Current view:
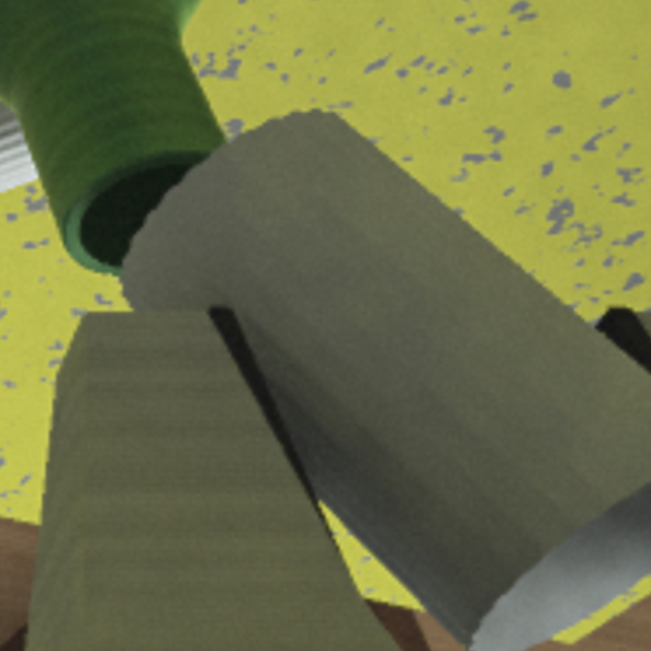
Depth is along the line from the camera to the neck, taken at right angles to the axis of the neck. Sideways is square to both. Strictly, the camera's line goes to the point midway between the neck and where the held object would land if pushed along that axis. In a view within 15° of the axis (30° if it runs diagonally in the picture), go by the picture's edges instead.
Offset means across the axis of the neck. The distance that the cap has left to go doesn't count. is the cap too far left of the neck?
no
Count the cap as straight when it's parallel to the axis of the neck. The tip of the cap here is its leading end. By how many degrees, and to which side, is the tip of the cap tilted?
19.4° to the left
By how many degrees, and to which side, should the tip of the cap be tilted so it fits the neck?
19.4° to the right
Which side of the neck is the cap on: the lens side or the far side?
the lens side
